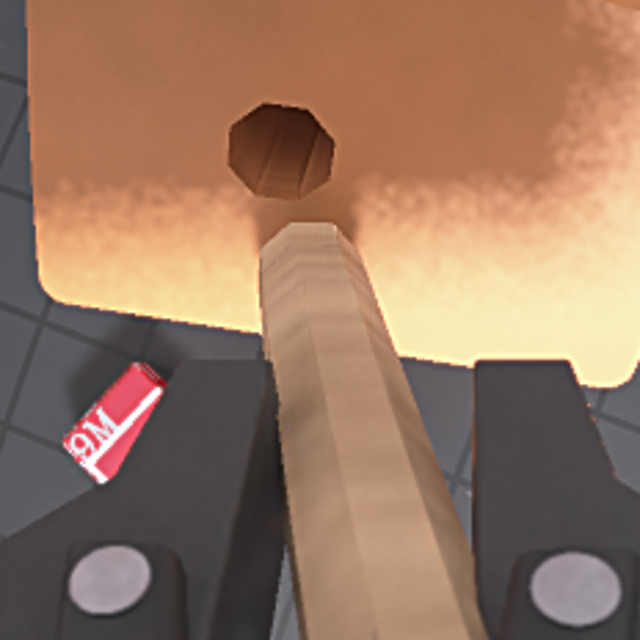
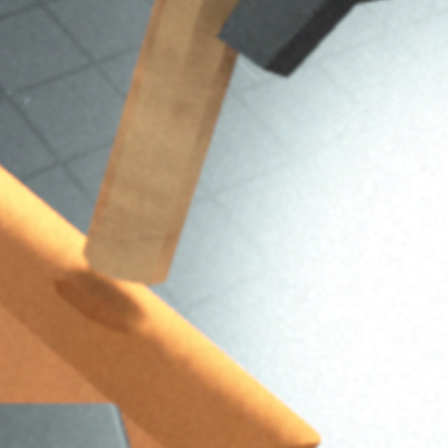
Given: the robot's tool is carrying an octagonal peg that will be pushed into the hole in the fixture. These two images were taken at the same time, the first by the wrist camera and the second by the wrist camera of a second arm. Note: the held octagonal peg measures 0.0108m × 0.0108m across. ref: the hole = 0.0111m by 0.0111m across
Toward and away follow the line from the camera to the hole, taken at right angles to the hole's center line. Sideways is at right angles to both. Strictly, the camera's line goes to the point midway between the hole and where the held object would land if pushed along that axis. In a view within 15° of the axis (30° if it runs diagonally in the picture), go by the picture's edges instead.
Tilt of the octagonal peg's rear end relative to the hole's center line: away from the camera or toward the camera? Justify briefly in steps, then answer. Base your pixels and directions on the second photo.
If it were straight, the octagonal peg would be seen about 77° from end-on
It's seen about 71° from end-on
Its rear end leans 77 - 71 = 6° toward the camera, so its tip points away from the camera
Final answer: toward

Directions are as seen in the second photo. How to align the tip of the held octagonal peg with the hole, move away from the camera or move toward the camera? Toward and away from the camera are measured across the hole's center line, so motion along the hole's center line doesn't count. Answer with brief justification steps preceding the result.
The second photo: tip at [123, 267], hole at [92, 306]
The first photo: tip at [308, 269], hole at [280, 153]
Let g be the gap along the axis, d the offset away from the second photo's camera, and s the offset to the right in the second photo
s ≈ 0.7 mm
In the second photo it looks 6.5 mm out along the axis: 0.97 g + 0.26 d = 6.5
In the first photo it looks 7.3 mm across the axis (right is positive): 0.62 d - 0.79 s = 7.3
Solving: g = 3.3 mm, d = 12.7 mm
Final answer: toward

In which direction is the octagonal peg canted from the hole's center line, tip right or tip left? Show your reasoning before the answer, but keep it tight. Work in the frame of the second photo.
Tip at [123, 267]
30 mm back along its center line: [192, 42]
If it were straight, that would be at [254, 68]
The difference has a component of 65.8 px left
At about 8.16 px/mm, that's 65.8 / 8.16 = 8.1 mm
Its rear end leans asin(8.1 / 30) = 16° that way, so its tip points right
Final answer: right

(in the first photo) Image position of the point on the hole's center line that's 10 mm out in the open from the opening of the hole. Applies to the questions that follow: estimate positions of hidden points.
[262, 200]

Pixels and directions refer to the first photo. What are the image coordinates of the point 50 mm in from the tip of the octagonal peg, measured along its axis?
[384, 588]

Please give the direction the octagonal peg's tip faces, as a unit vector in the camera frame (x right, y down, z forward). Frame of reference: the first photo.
[-0.24, -0.50, 0.83]

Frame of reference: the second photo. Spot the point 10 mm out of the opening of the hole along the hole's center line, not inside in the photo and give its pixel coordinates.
[135, 239]

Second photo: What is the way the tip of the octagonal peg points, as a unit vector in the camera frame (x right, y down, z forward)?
[-0.27, 0.86, 0.43]

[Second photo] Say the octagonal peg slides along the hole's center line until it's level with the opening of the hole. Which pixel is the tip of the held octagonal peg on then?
[109, 288]

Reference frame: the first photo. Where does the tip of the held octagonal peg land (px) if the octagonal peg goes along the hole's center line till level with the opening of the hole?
[312, 252]
